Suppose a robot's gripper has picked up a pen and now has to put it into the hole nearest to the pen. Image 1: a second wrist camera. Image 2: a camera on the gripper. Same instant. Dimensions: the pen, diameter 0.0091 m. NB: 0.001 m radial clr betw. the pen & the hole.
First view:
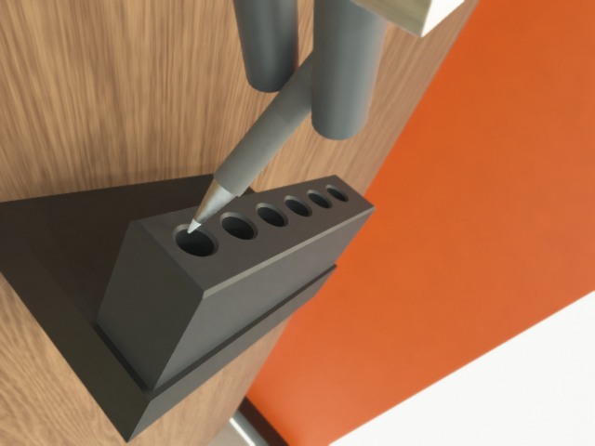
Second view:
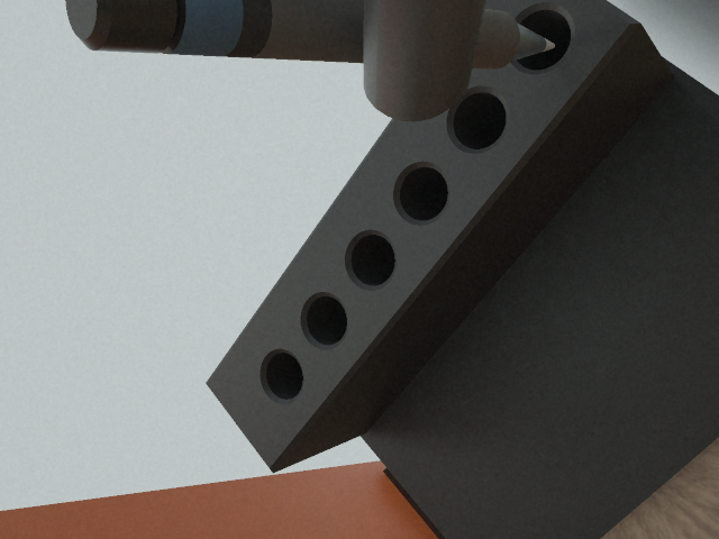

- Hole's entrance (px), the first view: (196, 239)
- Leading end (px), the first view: (188, 232)
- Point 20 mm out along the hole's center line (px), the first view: (223, 182)
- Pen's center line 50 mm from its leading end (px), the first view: (306, 88)
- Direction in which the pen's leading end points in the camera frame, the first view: [-0.66, 0.72, 0.24]
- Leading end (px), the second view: (552, 45)
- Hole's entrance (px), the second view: (539, 38)
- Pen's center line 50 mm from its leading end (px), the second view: (355, 26)
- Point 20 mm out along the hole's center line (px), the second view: (500, 5)
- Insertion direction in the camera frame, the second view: [0.53, -0.02, 0.85]
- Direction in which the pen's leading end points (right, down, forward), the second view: [0.71, -0.17, 0.68]
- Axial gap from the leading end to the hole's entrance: 0 mm
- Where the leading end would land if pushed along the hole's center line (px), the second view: (553, 46)
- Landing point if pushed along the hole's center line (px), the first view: (188, 232)

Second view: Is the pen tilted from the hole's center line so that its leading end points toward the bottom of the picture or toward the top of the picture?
Up

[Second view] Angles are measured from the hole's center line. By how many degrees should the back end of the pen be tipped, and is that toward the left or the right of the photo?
14°, toward the right.

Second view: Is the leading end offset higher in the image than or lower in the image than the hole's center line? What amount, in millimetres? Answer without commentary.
Lower, 2 mm

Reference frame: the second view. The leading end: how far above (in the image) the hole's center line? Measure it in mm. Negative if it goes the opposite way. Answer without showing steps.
-2

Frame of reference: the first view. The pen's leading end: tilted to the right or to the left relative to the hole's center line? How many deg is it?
Left, 13 degrees

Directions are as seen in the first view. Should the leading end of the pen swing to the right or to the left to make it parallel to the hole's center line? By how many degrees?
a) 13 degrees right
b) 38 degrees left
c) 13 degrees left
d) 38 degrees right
a

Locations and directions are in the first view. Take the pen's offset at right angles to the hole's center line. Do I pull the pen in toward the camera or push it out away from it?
Pull it in toward the camera, 2 mm.
